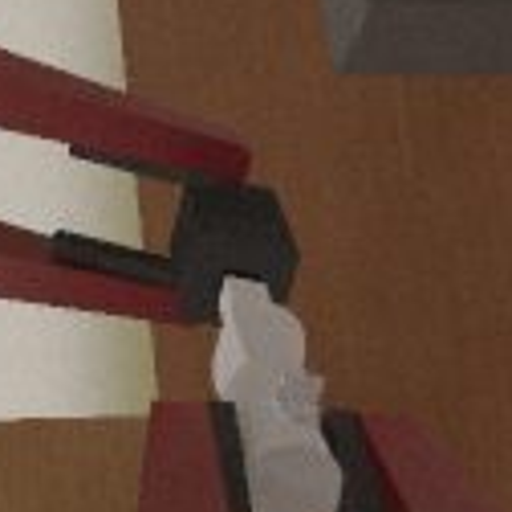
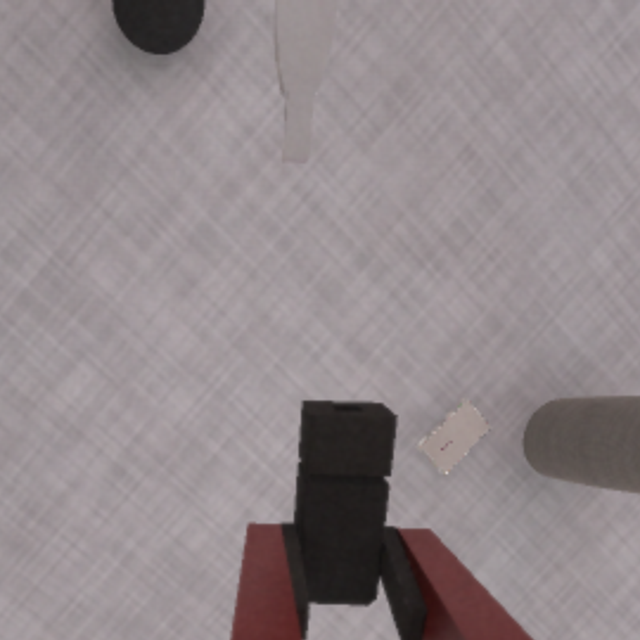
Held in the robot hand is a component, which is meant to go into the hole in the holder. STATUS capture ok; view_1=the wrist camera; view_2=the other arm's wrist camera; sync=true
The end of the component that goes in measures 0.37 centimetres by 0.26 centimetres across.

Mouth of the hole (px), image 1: [239, 285]
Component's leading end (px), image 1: [241, 292]
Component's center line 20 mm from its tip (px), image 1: [265, 385]
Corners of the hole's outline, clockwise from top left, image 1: [224, 268], [261, 276], [253, 302], [217, 294]
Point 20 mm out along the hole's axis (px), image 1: [258, 359]
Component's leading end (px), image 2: [295, 160]
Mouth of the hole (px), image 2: [347, 408]
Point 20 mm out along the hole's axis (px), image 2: [363, 228]
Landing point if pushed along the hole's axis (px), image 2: [280, 412]
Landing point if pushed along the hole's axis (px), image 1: [218, 203]

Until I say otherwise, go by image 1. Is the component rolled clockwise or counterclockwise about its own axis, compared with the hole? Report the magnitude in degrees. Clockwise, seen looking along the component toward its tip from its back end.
Can't tell exactly from this view: probably between 24° clockwise and 4° counterclockwise. A closer look or another angle would help.

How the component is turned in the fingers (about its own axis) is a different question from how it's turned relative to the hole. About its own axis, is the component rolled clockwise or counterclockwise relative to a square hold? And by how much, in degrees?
Can't tell exactly from this view: probably between 29° clockwise and 0°. A closer look or another angle would help.

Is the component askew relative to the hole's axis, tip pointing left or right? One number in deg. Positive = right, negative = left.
0

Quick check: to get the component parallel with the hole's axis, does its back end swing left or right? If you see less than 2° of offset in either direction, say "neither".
neither

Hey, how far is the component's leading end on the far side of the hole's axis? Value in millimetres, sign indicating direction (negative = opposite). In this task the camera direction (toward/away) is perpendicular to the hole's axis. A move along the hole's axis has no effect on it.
-10

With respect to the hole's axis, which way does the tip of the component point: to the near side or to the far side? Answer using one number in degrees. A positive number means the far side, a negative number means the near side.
0

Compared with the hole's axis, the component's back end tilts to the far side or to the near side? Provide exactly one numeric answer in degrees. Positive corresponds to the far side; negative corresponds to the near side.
0
